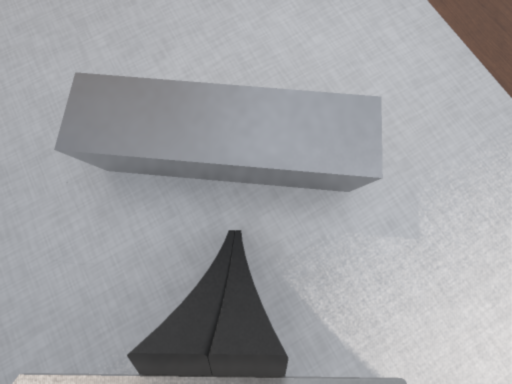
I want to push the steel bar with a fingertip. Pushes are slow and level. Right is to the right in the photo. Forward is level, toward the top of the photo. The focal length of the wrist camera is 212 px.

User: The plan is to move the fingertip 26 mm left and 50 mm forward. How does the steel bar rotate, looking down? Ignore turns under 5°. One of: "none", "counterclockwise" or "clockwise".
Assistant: clockwise

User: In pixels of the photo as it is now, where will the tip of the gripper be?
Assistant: (187, 136)

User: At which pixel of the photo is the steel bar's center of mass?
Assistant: (226, 138)

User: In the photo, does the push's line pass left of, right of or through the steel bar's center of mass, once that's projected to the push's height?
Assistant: Left of it

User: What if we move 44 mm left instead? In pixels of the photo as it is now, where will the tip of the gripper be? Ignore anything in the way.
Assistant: (144, 234)

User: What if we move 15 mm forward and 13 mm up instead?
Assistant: (233, 199)

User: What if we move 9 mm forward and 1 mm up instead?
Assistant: (235, 215)
